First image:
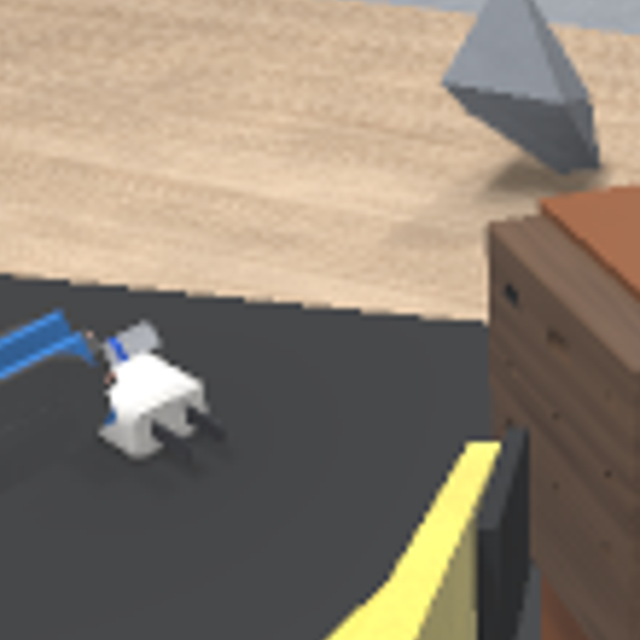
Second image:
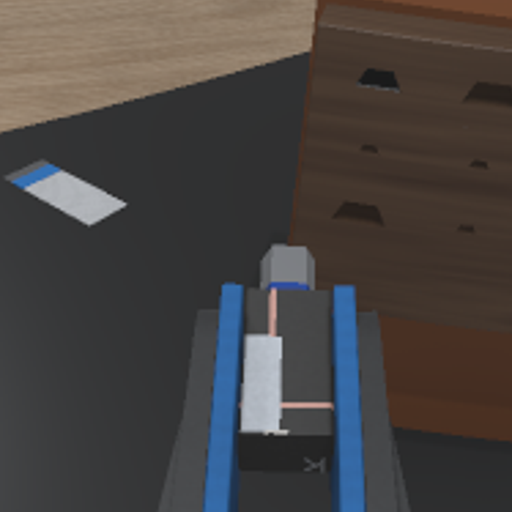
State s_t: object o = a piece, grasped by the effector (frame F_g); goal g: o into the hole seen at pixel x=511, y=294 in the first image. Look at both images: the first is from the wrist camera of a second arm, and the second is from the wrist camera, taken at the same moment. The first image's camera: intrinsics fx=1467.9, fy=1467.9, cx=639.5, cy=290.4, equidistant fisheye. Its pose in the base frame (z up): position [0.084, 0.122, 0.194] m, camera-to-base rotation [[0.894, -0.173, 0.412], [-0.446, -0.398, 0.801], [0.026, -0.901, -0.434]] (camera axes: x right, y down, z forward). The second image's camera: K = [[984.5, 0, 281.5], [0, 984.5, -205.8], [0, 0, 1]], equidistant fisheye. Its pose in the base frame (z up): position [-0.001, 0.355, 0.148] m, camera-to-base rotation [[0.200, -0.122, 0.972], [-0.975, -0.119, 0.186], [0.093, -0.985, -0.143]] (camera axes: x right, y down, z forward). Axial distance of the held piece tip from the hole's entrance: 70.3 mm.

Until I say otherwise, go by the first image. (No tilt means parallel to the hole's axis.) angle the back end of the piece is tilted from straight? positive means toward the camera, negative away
+5°

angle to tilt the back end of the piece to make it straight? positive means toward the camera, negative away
-5°

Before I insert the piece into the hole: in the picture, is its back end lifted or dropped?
Dropped

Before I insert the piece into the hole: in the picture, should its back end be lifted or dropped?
Lifted

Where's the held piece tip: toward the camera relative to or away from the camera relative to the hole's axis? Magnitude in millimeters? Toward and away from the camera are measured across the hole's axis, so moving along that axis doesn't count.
Away, 2.5 mm

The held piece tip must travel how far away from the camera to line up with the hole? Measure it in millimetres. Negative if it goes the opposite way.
-2.5
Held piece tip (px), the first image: (151,331)
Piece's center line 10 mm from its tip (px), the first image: (105,355)
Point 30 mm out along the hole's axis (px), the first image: (365,321)
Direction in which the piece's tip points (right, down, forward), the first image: [0.77, -0.43, 0.47]
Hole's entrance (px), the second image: (379,79)
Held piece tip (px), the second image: (288,252)
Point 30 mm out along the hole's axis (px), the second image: (359,147)
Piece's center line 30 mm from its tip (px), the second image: (285,437)
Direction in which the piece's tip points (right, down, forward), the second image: [0.02, -0.34, 0.94]
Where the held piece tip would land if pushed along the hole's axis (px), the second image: (357,58)
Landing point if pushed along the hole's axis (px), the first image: (502,267)
